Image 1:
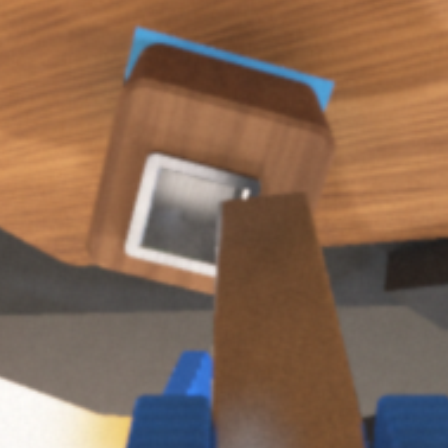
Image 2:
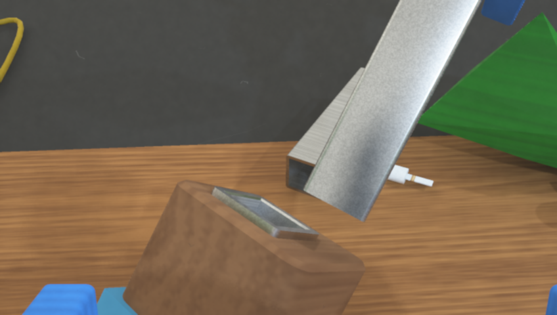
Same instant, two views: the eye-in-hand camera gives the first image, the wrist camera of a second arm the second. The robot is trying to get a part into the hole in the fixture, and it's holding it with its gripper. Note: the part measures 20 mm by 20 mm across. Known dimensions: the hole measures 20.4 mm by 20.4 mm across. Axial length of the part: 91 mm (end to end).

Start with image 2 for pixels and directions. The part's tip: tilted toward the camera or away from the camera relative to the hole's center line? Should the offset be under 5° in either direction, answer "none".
none

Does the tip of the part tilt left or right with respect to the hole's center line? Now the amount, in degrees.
0°

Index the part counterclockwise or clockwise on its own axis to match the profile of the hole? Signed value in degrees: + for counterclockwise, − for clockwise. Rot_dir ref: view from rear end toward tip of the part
-23

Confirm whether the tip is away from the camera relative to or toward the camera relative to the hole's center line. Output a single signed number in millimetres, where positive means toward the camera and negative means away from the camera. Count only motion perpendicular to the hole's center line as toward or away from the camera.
2

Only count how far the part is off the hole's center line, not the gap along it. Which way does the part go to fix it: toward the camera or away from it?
Away from the camera, 2 mm.
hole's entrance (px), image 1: (191,218)
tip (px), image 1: (267,236)
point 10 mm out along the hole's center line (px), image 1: (189,237)
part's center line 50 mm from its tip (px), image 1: (280,372)
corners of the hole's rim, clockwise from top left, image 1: (160,169), (245,191), (221,265), (140,245)
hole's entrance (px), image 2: (268,210)
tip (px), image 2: (335,202)
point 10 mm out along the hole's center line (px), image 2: (282,182)
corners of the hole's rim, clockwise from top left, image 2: (226,191), (261,198), (308,228), (275,224)
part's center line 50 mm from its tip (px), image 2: (413,53)
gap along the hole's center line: 12 mm
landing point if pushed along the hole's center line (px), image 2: (317,237)
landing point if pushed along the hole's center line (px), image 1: (264,214)

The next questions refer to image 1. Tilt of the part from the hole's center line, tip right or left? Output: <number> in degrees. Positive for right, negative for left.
0

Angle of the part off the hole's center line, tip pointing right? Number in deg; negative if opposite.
0
